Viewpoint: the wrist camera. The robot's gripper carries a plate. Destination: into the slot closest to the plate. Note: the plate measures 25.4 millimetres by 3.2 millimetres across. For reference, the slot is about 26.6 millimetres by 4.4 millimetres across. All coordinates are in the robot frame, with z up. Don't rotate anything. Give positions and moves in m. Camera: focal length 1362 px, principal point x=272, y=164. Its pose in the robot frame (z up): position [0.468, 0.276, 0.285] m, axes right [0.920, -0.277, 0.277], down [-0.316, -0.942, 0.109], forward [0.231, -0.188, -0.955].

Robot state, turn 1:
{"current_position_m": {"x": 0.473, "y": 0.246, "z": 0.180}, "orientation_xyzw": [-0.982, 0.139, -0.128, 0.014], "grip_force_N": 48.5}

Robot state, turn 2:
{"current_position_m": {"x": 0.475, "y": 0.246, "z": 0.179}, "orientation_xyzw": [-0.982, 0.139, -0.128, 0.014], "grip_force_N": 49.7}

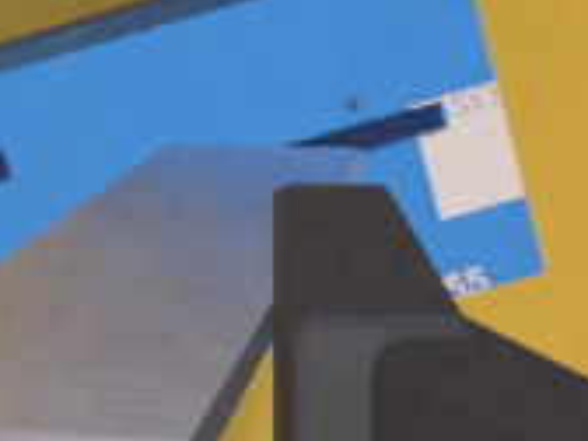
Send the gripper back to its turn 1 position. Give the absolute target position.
{"x": 0.473, "y": 0.246, "z": 0.180}

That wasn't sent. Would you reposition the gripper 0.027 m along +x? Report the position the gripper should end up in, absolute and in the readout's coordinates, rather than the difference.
{"x": 0.502, "y": 0.246, "z": 0.179}

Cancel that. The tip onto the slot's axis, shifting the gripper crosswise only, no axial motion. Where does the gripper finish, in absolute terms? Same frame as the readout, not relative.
{"x": 0.489, "y": 0.238, "z": 0.183}
